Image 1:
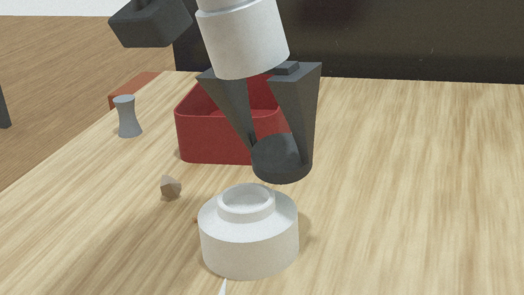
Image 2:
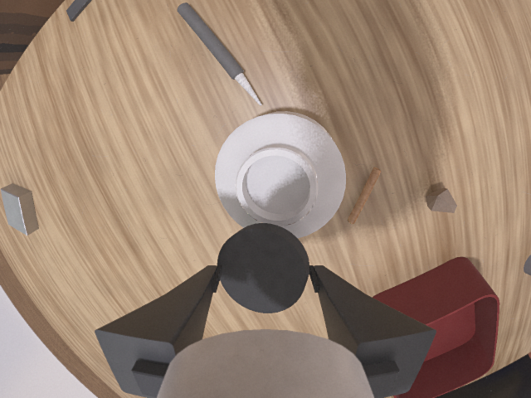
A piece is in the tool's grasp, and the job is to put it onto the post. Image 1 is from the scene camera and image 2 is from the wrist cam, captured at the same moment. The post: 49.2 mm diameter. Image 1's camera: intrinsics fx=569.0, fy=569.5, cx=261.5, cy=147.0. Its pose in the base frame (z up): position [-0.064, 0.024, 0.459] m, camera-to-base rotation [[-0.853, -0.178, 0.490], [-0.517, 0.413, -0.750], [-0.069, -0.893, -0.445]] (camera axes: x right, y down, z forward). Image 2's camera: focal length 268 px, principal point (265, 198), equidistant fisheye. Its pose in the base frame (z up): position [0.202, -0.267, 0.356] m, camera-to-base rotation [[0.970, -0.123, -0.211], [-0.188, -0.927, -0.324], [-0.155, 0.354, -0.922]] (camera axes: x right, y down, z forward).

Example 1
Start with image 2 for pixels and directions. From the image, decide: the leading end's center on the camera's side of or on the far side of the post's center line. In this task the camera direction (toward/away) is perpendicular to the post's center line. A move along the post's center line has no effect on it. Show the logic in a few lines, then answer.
Image 2: leading end at (266, 264), post at (275, 189)
Image 1: leading end at (282, 163), post at (245, 196)
Let g be the gap along the axis, d the offset away from image 2's camera, and s the offset to the right in image 2
s ≈ 7.7 mm
In image 2 it looks 45.2 mm out along the axis: 0.34 g + 0.94 d - 0.07 s = 45.2
In image 1 it looks 25.6 mm out along the axis: 0.86 g + 0.25 d + 0.45 s = 25.6
Solving: g = 13.0 mm, d = 44.0 mm
=> far side
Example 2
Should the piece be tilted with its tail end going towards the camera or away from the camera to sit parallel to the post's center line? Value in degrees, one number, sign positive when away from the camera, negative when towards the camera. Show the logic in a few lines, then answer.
Leading end at (266, 264)
10 mm back along its center line: (261, 271)
If it were straight, that would be at (263, 274)
The difference has a component of 2.0 px towards the camera
At about 1.34 px/mm, that's 2.0 / 1.34 = 1.5 mm
Its tail end leans asin(1.5 / 10) = 9° that way, so its leading end points away from the camera
=> 9
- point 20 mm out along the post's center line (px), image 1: (243, 176)
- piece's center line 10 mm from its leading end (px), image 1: (281, 155)
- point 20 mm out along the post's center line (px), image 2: (271, 201)
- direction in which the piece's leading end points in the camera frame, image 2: [0.29, -0.16, 0.94]
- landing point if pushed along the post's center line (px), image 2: (269, 253)
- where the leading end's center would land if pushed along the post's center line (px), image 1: (283, 176)
